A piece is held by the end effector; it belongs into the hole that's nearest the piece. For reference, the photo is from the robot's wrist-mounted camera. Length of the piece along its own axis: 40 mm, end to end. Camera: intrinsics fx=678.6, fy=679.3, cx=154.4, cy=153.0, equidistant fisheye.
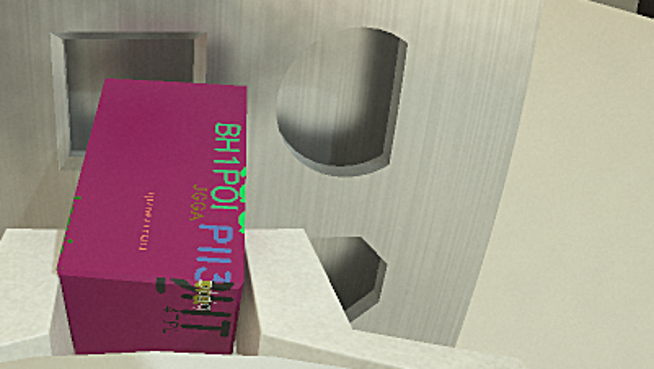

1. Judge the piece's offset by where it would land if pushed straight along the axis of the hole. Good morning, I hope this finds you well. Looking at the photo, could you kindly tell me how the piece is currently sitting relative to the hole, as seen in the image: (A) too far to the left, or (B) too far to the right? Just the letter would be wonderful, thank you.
B

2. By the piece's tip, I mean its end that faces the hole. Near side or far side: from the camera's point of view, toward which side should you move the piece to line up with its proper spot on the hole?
Near side

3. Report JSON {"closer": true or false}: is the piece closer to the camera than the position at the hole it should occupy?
{"closer": false}

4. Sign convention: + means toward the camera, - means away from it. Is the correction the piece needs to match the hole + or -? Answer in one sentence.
The correction is +.

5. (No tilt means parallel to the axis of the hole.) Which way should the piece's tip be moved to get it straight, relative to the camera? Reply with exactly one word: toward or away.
away

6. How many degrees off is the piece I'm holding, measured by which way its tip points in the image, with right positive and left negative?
5.9°

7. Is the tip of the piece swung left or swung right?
It's swung right.
